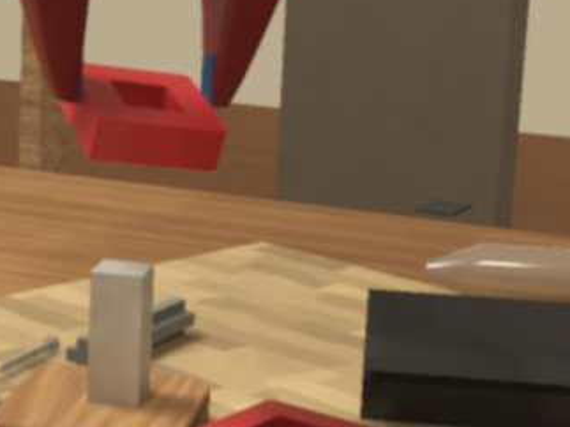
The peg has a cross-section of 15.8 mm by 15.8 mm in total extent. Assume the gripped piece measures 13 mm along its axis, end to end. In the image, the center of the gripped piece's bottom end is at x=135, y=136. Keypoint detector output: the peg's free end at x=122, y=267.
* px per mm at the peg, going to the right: 3.4
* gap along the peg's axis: 38.2 mm
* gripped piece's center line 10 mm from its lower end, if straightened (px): x=137, y=103
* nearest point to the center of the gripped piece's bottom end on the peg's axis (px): x=127, y=141
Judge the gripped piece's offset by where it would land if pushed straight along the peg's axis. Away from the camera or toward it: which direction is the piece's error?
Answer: Away from the camera.
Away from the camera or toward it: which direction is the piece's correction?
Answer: Toward the camera.
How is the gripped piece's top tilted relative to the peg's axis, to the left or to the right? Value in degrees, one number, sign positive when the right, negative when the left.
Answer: 11.9
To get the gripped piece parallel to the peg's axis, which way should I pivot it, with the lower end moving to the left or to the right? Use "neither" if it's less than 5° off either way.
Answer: right
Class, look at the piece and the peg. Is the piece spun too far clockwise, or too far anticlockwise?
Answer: anticlockwise
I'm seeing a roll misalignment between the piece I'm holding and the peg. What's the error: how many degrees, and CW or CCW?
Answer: 31.3° CCW
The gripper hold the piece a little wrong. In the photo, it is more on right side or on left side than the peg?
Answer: Right side
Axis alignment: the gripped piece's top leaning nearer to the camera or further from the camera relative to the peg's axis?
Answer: nearer
